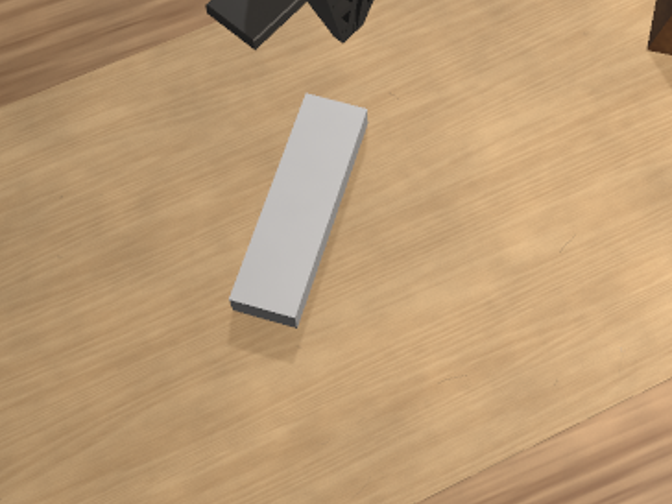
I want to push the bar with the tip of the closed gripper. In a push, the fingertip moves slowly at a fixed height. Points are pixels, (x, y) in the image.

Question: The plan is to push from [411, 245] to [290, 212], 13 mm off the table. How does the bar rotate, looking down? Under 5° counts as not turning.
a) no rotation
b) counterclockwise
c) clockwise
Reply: c
